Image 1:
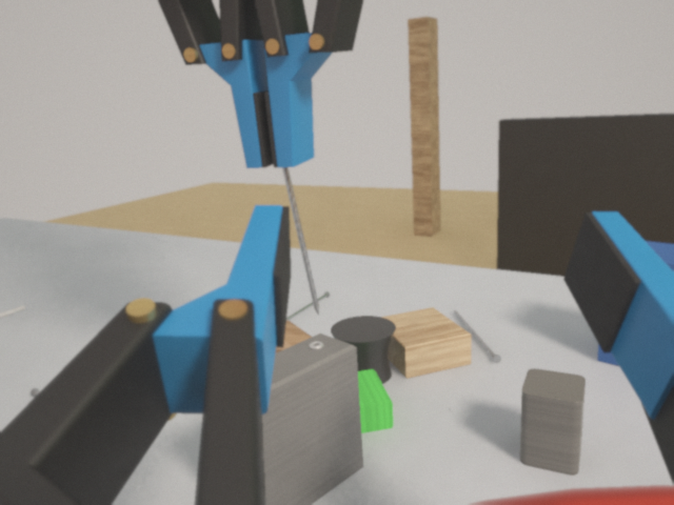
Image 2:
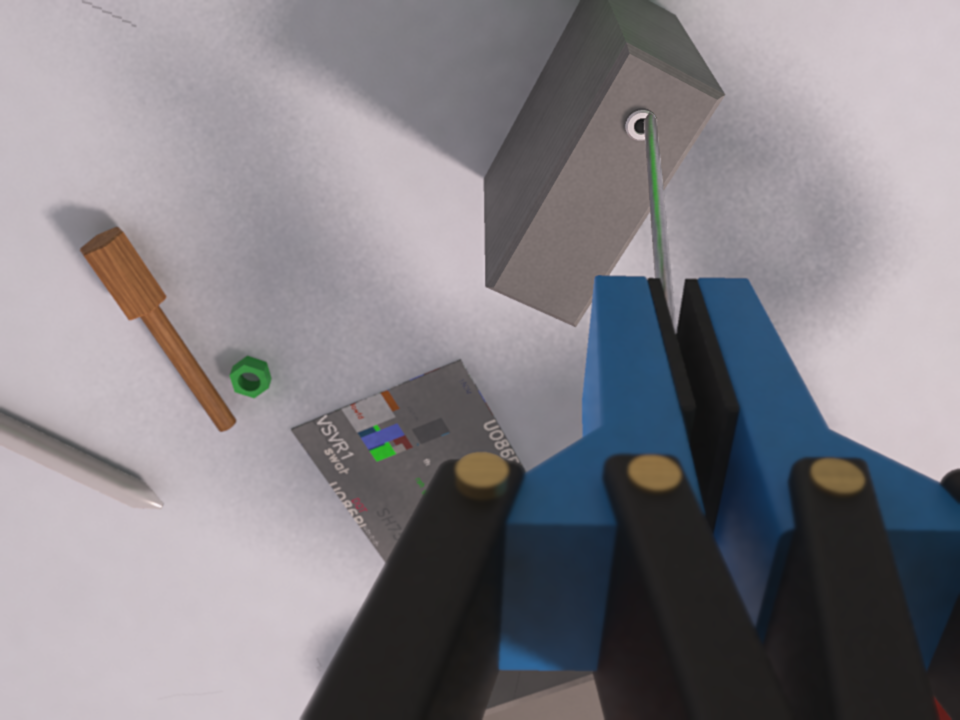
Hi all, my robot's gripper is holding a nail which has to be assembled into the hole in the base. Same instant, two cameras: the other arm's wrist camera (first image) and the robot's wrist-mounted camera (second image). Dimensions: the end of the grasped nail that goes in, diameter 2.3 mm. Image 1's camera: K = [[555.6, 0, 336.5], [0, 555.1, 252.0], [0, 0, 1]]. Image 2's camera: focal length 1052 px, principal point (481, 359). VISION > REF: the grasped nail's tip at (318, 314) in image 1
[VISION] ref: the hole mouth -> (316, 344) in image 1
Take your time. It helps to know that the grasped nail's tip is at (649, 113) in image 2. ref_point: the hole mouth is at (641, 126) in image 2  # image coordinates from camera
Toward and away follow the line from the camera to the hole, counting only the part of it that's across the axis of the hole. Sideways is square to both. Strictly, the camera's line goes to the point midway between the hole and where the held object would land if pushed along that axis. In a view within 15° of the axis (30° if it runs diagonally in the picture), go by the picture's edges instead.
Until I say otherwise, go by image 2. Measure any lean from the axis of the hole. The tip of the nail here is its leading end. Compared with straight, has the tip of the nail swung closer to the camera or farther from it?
closer
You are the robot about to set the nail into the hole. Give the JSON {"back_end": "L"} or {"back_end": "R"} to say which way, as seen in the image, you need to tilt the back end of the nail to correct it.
{"back_end": "R"}
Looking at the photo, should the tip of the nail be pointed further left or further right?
It should be pointed further left.
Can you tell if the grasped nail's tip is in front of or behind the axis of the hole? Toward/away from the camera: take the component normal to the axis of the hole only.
In front
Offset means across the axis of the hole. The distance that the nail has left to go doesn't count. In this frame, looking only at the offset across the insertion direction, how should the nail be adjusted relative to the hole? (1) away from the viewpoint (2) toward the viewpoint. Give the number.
1
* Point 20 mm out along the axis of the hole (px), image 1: (312, 297)
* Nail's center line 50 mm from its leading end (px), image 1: (291, 197)
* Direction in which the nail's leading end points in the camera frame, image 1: [0.19, 0.92, 0.34]
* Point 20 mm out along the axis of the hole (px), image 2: (657, 168)
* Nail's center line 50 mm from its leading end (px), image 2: (663, 277)
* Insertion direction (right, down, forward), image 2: [0.00, -0.53, 0.85]
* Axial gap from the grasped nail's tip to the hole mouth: 10.1 mm
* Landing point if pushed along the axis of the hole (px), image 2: (641, 94)
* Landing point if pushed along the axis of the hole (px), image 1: (320, 337)
